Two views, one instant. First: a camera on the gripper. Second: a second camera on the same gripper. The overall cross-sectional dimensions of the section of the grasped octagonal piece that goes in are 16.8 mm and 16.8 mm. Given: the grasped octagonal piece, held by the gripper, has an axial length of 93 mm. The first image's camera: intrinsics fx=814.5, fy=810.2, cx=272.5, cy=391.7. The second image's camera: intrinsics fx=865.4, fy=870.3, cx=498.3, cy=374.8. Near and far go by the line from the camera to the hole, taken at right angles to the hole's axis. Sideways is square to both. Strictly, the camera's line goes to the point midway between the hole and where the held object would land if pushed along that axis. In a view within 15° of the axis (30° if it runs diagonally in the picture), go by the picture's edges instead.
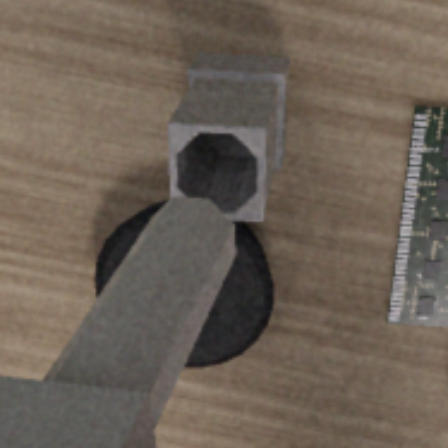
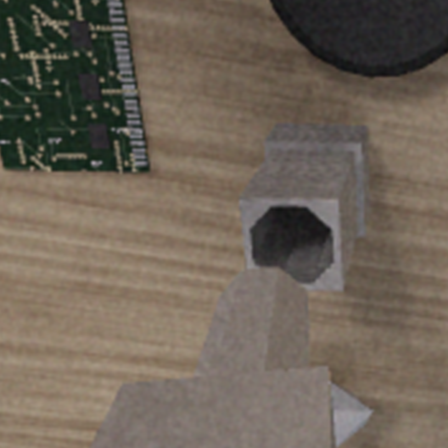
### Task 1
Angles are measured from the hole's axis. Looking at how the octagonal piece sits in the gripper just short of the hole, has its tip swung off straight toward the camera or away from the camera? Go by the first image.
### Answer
Its tip has swung 8° toward the camera.

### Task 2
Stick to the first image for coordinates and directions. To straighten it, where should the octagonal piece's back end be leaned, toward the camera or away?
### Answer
It should be leaned toward the camera.

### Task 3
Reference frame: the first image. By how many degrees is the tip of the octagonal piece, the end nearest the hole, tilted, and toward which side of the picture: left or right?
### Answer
5° to the right

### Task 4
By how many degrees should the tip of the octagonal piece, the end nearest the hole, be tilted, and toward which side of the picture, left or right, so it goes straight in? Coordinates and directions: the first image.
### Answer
5° to the left
